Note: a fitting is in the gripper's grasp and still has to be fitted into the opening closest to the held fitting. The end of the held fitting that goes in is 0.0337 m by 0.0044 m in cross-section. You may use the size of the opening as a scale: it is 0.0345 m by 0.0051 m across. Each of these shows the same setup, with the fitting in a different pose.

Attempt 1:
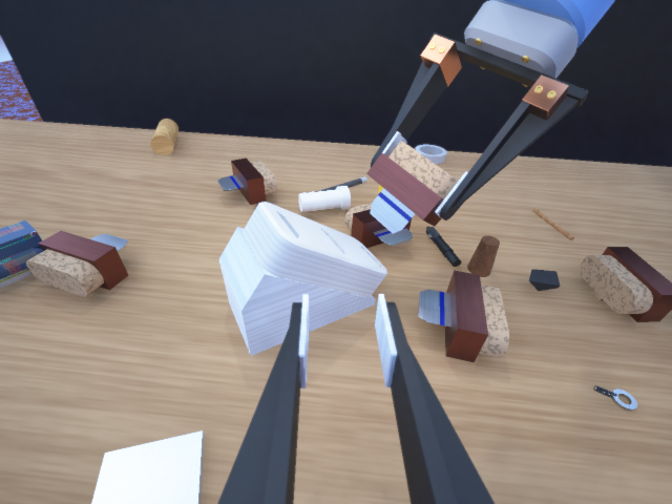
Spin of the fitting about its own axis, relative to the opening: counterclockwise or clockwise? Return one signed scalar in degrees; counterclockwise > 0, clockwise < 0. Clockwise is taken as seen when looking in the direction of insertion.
16
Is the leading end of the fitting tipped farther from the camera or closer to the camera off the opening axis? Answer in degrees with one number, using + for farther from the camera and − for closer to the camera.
1
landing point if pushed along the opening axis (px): (362, 251)

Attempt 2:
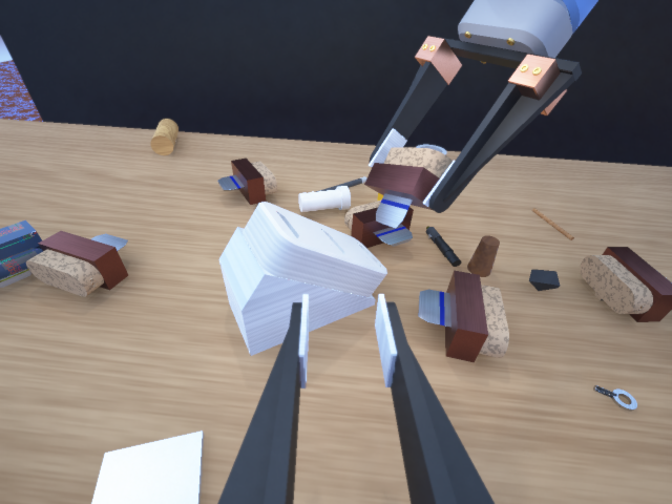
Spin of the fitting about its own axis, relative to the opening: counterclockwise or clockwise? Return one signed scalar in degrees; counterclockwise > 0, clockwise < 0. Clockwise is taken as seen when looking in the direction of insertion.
-12
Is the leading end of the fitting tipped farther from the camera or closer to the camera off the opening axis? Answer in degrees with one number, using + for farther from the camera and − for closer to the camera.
-10
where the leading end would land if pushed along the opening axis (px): (365, 255)

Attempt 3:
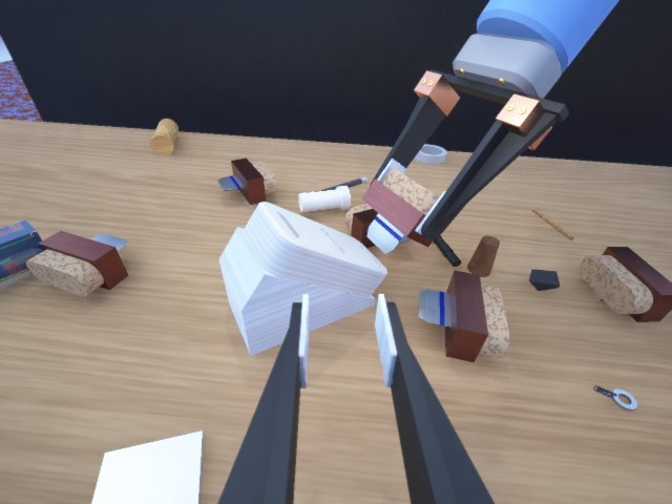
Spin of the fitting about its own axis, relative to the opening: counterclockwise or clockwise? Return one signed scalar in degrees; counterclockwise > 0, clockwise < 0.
0
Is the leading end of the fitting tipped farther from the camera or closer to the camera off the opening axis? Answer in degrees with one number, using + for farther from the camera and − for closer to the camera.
0
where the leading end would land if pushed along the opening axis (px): (370, 255)

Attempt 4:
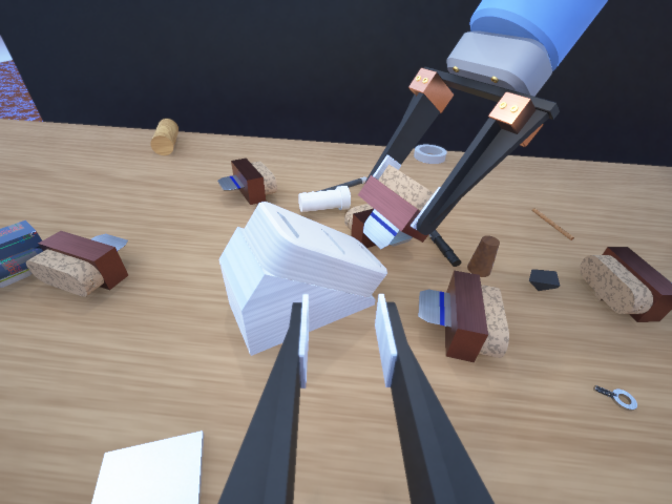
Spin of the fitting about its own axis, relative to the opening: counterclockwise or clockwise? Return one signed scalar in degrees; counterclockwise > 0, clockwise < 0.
0
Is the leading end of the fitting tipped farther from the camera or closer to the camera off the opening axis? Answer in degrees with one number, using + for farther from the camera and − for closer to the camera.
0
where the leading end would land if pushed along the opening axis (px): (365, 250)

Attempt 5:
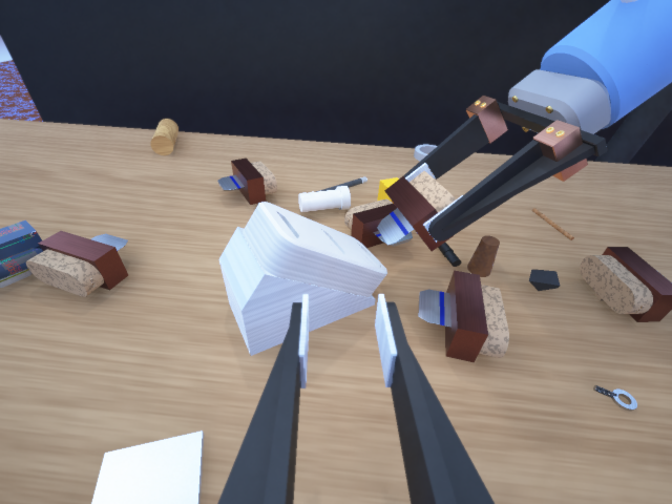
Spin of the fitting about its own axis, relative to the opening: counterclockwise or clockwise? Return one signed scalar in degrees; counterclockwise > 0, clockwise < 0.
-15
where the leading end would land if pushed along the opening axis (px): (370, 255)

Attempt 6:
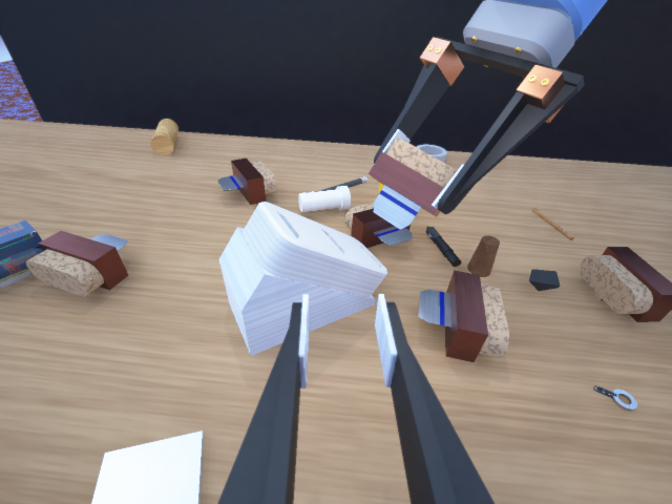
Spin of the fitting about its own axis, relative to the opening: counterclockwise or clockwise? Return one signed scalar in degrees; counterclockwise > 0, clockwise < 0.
29
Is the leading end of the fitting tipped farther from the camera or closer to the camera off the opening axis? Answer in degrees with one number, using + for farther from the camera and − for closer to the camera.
-3
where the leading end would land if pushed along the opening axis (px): (365, 251)

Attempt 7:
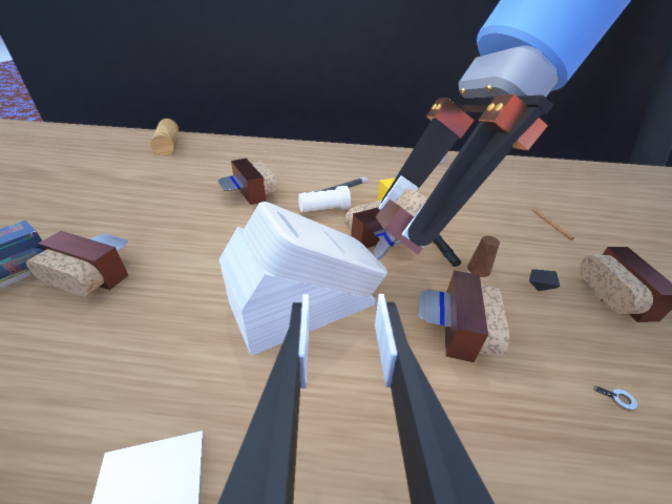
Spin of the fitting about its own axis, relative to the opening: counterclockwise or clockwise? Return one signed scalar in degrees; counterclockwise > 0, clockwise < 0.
-38
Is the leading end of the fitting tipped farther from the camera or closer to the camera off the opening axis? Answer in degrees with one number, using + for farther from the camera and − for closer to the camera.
-4
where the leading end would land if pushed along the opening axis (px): (374, 258)

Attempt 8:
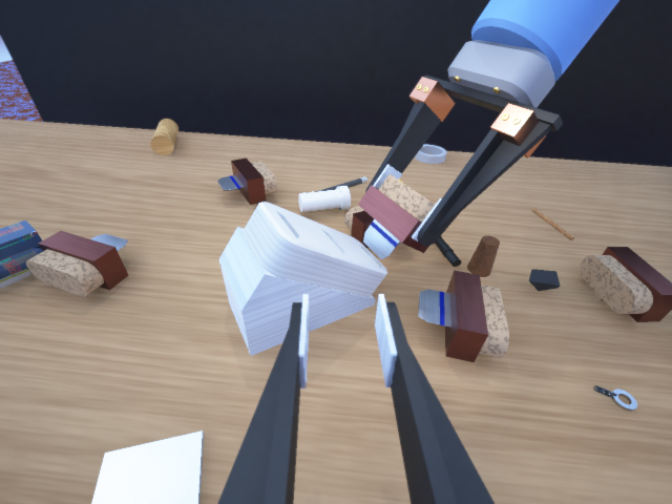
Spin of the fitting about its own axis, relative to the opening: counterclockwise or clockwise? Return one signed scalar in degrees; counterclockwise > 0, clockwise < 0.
0
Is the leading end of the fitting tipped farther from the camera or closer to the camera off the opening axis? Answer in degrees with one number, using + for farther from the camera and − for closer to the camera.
0
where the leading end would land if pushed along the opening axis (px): (370, 255)
